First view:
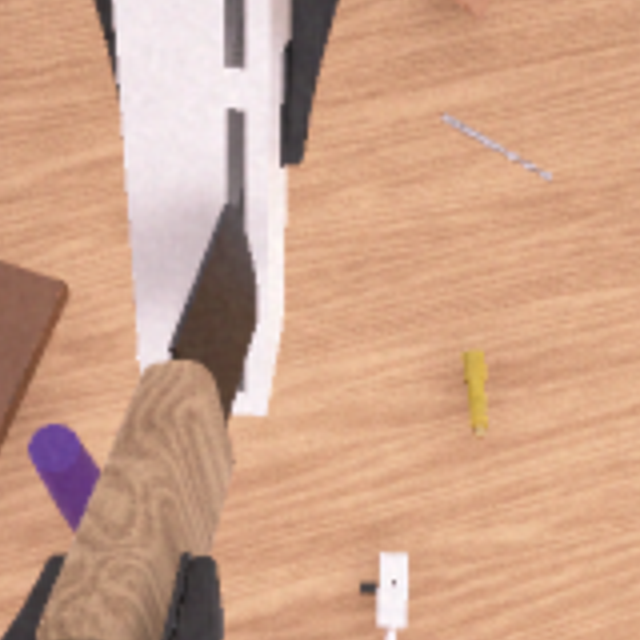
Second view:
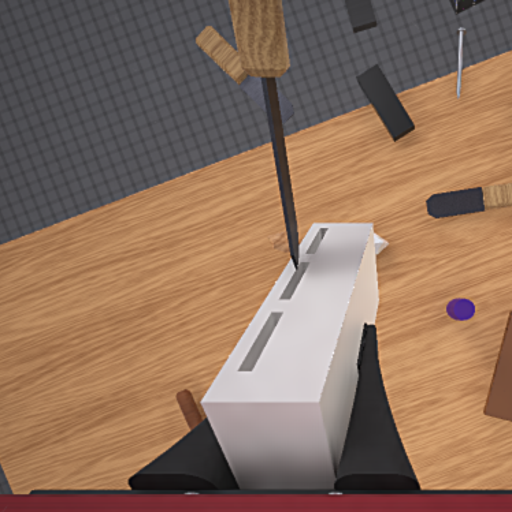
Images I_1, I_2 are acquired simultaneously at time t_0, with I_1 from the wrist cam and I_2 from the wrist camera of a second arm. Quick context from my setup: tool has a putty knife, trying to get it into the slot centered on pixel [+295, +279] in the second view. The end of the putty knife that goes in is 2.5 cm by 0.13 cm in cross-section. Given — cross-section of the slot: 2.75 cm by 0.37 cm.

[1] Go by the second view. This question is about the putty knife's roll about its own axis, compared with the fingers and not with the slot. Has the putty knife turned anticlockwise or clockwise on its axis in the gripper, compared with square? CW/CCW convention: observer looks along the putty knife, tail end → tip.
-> anticlockwise
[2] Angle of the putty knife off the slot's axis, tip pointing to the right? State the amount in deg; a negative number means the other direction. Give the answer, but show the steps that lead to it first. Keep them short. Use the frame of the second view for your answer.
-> Tip at (297, 260)
50 mm back along its center line: (273, 110)
If it were straight, that would be at (267, 110)
The difference has a component of 6.8 px to the right
At about 3.46 px/mm, that's 6.8 / 3.46 = 2.0 mm
Its tail end leans asin(2.0 / 50) = 2° that way, so its tip points to the left
Answer: -2
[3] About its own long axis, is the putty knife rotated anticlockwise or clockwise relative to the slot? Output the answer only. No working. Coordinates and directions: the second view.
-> anticlockwise
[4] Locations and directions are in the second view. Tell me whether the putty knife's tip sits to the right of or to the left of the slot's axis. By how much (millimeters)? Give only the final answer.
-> 2.0 mm right
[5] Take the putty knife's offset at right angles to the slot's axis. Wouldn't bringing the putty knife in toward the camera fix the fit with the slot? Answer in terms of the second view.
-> Yes
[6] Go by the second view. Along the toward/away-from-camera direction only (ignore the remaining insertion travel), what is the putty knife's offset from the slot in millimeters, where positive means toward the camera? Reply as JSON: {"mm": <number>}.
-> {"mm": -12.8}
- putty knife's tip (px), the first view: (248, 245)
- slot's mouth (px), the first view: (235, 180)
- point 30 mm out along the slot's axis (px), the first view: (214, 254)
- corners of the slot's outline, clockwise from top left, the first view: (225, 107), (245, 109), (245, 247), (227, 245)
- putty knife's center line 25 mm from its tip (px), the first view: (226, 308)
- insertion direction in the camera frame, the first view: [0.01, -0.67, 0.74]
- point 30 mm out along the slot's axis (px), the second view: (277, 193)
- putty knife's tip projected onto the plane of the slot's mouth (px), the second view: (298, 263)
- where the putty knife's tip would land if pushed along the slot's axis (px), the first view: (248, 242)
